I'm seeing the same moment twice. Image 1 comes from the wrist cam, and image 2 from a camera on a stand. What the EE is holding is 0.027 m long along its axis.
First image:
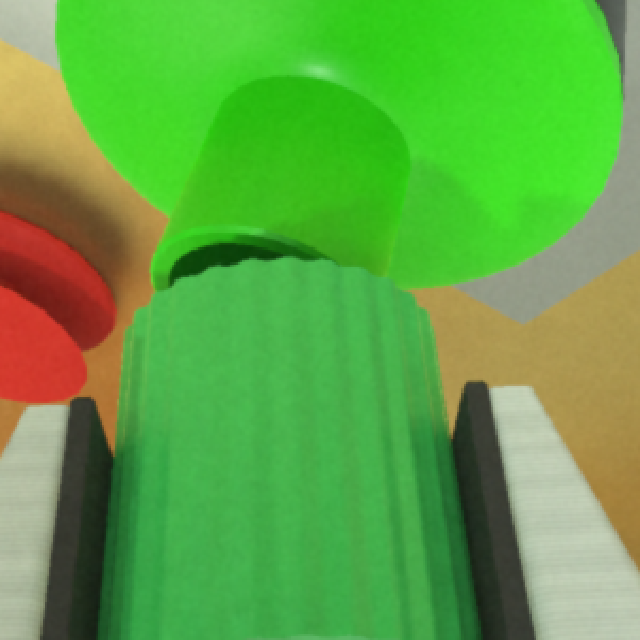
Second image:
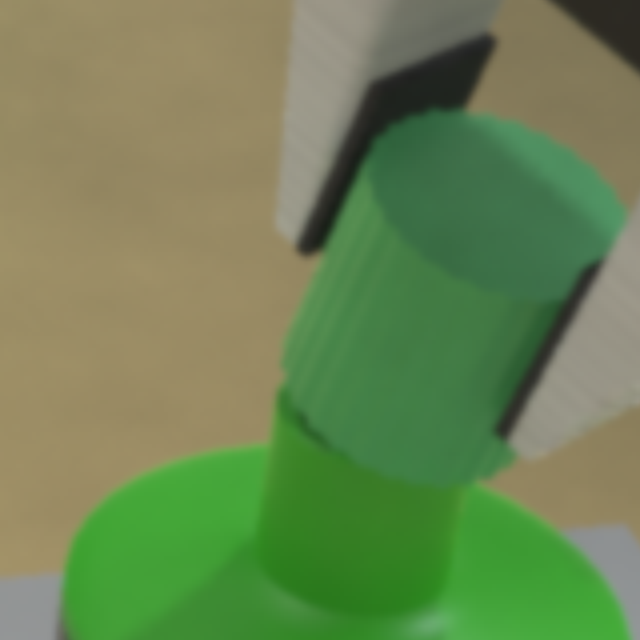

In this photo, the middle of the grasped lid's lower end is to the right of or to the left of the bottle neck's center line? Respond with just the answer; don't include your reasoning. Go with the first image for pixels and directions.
Right
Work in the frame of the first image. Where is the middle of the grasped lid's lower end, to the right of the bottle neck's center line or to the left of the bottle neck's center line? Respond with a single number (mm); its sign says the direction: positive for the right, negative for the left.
2.8
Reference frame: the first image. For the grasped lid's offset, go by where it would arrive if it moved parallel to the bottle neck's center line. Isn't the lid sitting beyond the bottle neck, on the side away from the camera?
No
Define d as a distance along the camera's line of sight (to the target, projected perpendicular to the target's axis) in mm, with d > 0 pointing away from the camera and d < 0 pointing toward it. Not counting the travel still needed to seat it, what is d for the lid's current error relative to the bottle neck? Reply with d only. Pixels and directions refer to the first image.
-0.7
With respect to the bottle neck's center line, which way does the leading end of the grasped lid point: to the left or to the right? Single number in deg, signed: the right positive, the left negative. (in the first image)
-16.3
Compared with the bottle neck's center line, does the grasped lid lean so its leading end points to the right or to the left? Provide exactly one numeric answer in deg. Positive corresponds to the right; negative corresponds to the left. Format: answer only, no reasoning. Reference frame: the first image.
-16.3
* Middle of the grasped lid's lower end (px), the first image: [279, 348]
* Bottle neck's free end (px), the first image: [259, 305]
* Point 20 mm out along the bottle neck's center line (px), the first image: [189, 518]
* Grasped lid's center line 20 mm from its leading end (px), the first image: [287, 589]
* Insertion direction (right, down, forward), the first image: [0.24, -0.69, 0.68]
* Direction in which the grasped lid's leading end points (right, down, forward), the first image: [-0.04, -0.73, 0.68]
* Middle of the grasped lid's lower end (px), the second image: [405, 388]
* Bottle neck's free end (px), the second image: [377, 408]
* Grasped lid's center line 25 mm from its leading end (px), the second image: [492, 217]
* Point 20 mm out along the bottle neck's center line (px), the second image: [405, 244]
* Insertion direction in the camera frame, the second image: [-0.02, 0.85, 0.53]
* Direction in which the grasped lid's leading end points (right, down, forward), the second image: [-0.17, 0.69, 0.70]
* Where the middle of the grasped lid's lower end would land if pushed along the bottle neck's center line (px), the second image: [399, 420]
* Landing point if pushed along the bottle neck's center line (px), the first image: [290, 311]
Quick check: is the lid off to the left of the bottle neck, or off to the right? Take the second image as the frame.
It's off to the right.
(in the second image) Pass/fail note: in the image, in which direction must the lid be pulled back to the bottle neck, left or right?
Left
